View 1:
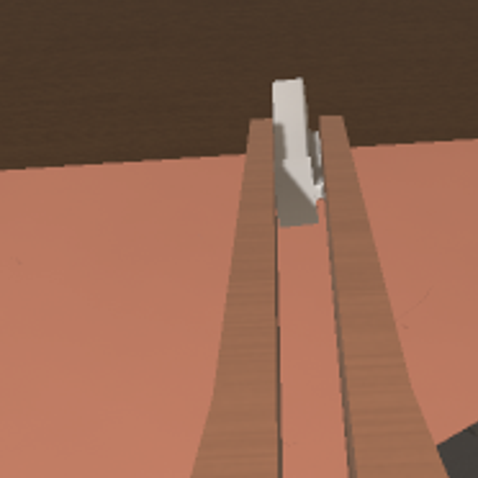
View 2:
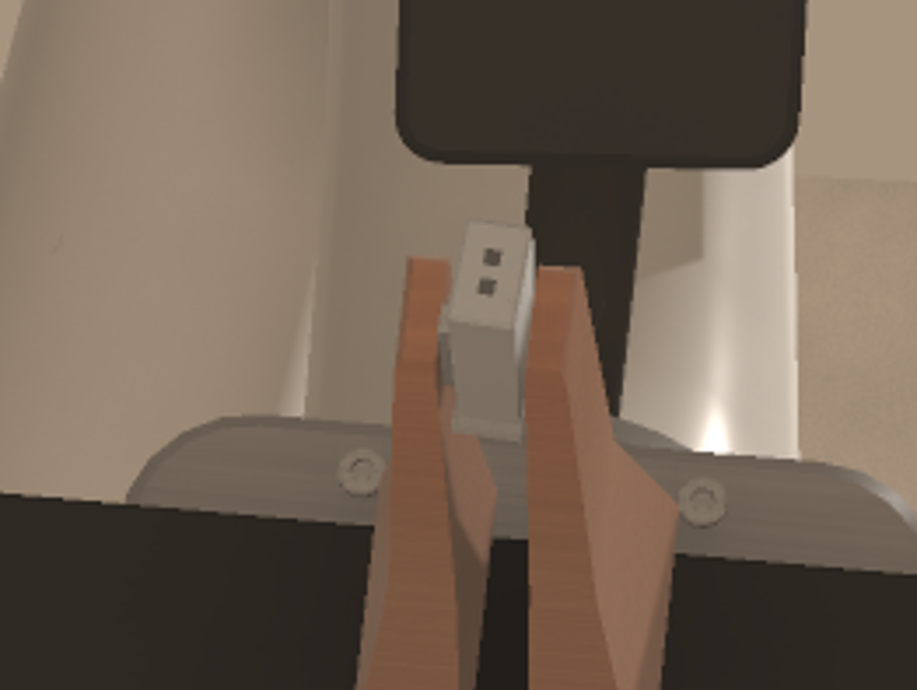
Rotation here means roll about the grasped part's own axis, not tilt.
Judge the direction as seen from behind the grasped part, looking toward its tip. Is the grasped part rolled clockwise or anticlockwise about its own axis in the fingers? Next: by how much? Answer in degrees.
4.3 degrees anticlockwise

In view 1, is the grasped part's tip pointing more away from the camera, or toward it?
away

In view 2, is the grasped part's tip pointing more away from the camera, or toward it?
toward
